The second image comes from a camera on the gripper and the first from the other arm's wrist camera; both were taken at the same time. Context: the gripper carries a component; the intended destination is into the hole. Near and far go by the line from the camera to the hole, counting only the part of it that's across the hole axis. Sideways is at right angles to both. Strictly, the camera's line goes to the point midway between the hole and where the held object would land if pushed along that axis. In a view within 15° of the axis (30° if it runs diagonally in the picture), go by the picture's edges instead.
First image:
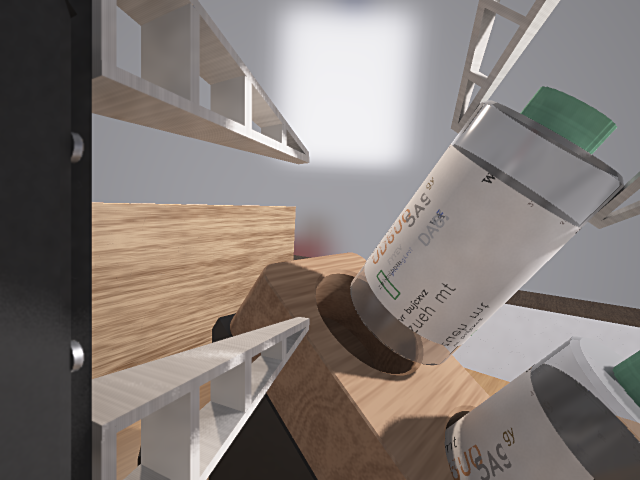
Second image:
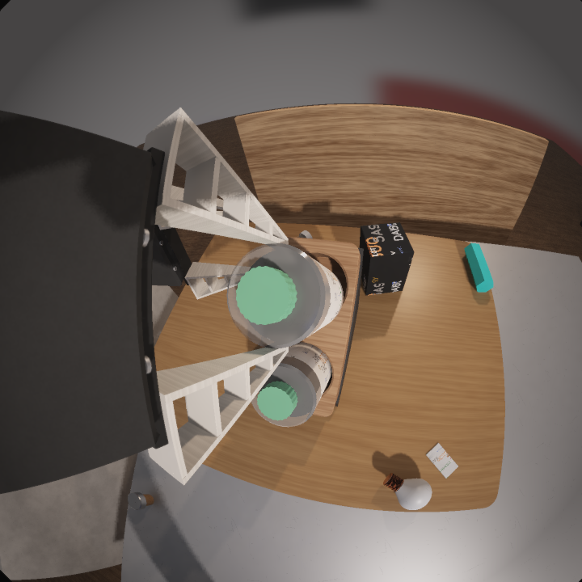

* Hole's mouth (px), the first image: [370, 316]
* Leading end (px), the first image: [397, 317]
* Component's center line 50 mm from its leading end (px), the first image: [465, 237]
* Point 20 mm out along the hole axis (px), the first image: [394, 289]
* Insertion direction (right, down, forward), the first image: [-0.50, 0.74, 0.45]
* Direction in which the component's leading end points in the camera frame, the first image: [-0.47, 0.77, 0.43]
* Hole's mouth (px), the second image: [313, 285]
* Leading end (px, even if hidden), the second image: [312, 296]
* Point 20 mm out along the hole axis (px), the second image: [308, 285]
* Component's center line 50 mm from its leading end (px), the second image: [296, 296]
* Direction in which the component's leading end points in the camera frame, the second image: [0.28, 0.03, 0.96]
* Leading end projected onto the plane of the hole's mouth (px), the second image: [314, 296]
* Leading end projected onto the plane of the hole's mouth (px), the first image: [385, 330]
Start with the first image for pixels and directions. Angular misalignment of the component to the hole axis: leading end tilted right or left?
Right
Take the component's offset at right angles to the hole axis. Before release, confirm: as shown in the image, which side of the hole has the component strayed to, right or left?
Right
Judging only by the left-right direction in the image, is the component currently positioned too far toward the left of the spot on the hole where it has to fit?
No
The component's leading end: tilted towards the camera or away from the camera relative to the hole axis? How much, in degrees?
Towards, 0.4°
